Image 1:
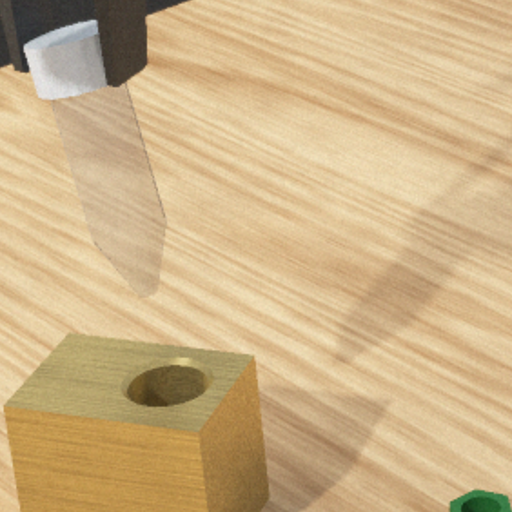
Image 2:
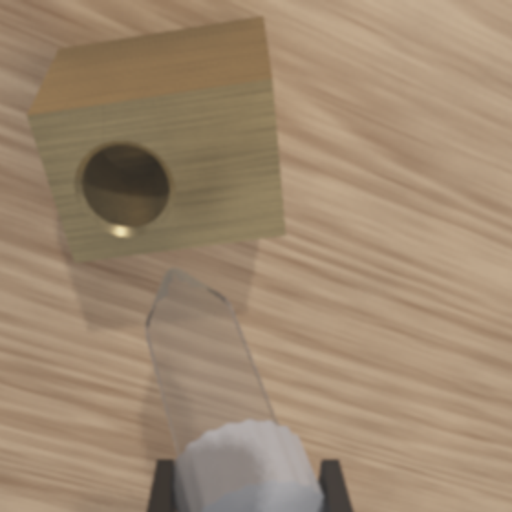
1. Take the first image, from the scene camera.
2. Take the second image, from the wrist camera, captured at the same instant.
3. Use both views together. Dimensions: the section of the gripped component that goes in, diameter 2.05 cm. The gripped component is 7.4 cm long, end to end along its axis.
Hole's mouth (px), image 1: [167, 381]
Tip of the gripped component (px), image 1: [148, 293]
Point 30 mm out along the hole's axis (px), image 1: [154, 283]
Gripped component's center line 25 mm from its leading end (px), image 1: [123, 208]
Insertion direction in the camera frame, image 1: [0.06, 0.91, 0.41]
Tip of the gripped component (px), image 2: [174, 276]
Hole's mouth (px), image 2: [125, 190]
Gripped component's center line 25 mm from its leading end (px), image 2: [196, 343]
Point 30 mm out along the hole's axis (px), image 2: [112, 256]
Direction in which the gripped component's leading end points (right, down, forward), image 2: [-0.23, -0.73, 0.64]
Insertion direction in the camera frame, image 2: [0.00, -0.71, 0.70]
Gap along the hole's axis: 17.5 mm
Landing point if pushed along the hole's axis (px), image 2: [177, 239]
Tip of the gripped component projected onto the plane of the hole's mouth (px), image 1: [155, 349]
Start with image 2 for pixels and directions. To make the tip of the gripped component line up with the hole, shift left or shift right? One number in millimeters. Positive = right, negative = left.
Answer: -14.4
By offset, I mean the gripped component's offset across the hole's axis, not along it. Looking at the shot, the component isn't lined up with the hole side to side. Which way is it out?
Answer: Right
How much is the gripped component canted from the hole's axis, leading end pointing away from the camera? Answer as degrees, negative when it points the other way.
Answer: -1
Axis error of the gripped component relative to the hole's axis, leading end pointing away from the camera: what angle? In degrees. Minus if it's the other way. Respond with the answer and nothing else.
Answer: -1
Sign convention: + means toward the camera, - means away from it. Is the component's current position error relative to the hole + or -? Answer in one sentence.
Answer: The error is -.
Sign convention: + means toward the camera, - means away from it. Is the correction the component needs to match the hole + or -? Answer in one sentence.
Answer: The correction is +.
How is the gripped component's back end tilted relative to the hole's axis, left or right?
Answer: Right
